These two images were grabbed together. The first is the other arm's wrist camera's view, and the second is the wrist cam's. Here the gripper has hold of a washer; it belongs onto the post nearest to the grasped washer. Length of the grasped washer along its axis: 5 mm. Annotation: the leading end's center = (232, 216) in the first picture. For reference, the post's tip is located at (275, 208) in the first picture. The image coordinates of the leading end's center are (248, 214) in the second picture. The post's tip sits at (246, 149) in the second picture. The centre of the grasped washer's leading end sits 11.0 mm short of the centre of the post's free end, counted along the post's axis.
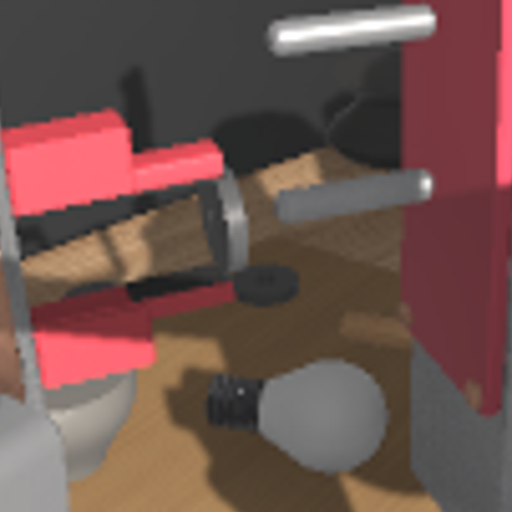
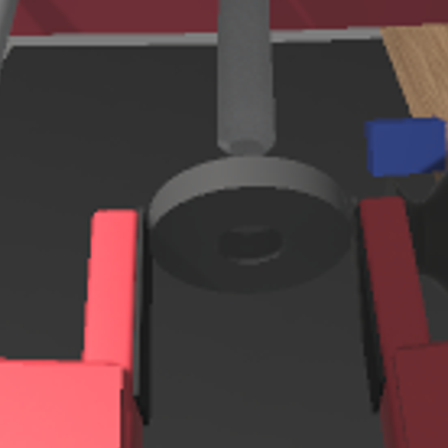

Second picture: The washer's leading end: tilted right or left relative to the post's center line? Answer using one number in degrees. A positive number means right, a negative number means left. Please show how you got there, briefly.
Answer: Leading end at (248, 214)
10 mm back along its center line: (252, 279)
If it were straight, that would be at (250, 280)
The difference has a component of 2.1 px right
At about 8.06 px/mm, that's 2.1 / 8.06 = 0.3 mm
Its rear end leans asin(0.3 / 10) = 2° that way, so its leading end points left
=> -2
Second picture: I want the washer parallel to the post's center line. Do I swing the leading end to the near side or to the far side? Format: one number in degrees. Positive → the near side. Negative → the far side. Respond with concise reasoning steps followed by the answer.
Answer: Leading end at (248, 214)
10 mm back along its center line: (252, 279)
If it were straight, that would be at (250, 280)
The difference has a component of 0.5 px to the near side
At about 3.86 px/mm, that's 0.5 / 3.86 = 0.1 mm
Its rear end leans asin(0.1 / 10) = 1° that way, so its leading end points to the far side
=> 1
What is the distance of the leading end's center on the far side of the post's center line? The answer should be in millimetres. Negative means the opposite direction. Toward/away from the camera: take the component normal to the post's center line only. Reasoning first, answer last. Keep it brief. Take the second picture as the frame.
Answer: The second picture: leading end at (248, 214), post at (246, 149)
The first picture: leading end at (232, 216), post at (275, 208)
Let g be the gap along the axis, d the offset away from the second picture's camera, and s the offset to the right in the second picture
s ≈ 0.2 mm
In the second picture it looks 8.6 mm out along the axis: 0.79 g + 0.61 d = 8.6
In the first picture it looks 10.6 mm out along the axis: 0.96 g + 0.24 d + 0.12 s = 10.6
Solving: g = 11.1 mm, d = -0.3 mm
=> -0.3
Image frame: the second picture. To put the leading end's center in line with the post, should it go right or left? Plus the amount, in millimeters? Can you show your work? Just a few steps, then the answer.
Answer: Leading end at (248, 214), post at (246, 149)
Gap along the axis ≈ 11.0 mm
Pushed straight on, it lands at (247, 149)
Its miss has a component of 1.3 px right
Scale that way ≈ 7.18 px/mm
Offset = 1.3 / 7.18 = 0.2 mm
=> 0.2 mm left
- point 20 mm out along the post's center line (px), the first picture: (196, 221)
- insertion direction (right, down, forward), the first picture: [0.94, -0.19, 0.27]
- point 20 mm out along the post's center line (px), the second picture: (248, 273)
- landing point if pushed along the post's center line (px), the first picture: (276, 209)
